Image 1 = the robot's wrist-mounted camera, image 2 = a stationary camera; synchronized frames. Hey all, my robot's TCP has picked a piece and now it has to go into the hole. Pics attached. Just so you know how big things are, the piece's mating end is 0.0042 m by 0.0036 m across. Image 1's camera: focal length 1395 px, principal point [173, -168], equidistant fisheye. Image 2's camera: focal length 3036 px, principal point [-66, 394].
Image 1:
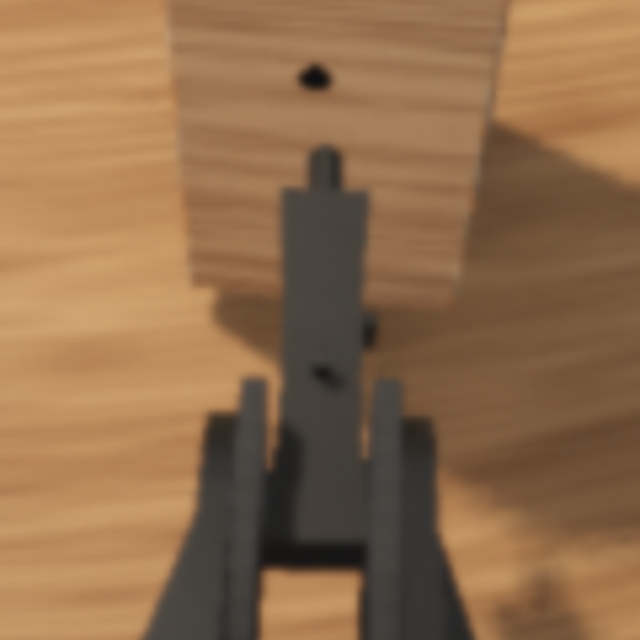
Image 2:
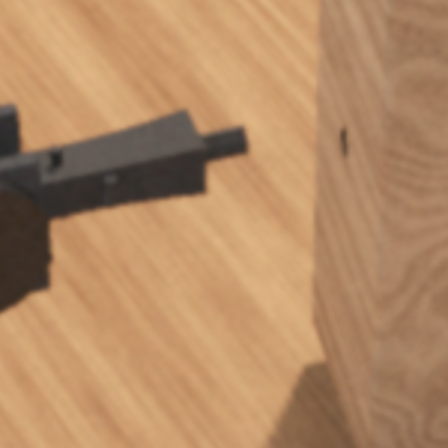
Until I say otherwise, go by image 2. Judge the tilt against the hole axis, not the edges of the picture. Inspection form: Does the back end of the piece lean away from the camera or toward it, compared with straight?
The back end leans 3° toward the camera.
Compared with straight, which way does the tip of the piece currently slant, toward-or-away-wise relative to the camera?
Away from the camera
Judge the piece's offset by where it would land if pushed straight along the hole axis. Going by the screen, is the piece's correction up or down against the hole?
The correction is down on the screen.
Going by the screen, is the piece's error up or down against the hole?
The error is up on the screen.
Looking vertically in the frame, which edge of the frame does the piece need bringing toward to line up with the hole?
The bottom edge
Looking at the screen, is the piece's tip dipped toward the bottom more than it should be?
No
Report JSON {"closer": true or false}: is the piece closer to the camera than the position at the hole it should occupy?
{"closer": true}
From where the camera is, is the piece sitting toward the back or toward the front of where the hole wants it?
front
